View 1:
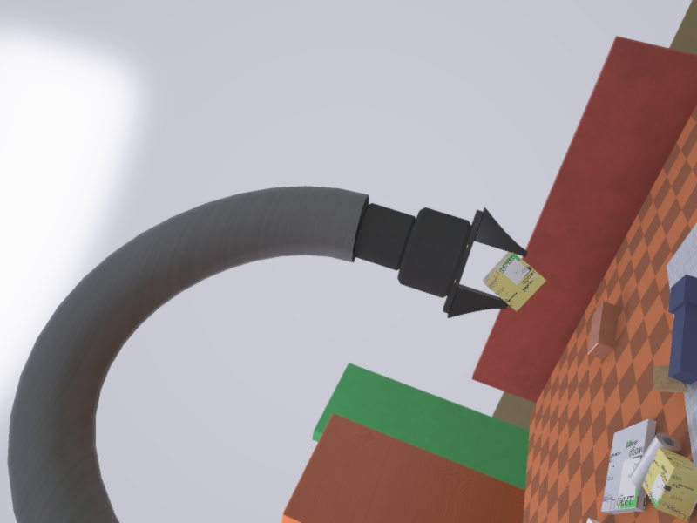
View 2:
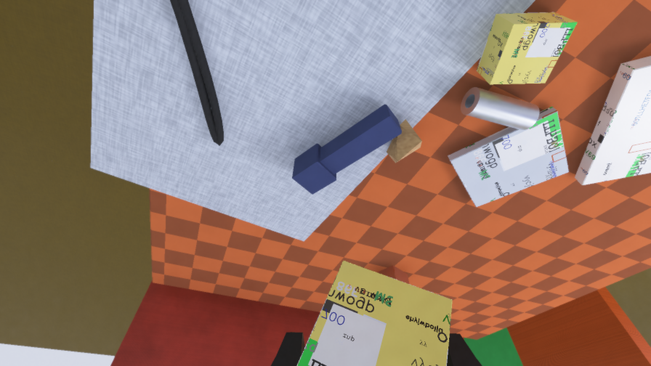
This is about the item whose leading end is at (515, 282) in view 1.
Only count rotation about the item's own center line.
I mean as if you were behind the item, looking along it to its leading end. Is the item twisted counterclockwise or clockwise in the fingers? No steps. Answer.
Counterclockwise
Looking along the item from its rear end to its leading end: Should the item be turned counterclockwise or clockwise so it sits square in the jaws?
Clockwise
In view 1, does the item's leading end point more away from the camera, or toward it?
Toward
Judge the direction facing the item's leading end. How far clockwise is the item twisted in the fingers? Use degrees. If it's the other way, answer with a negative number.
+22.7
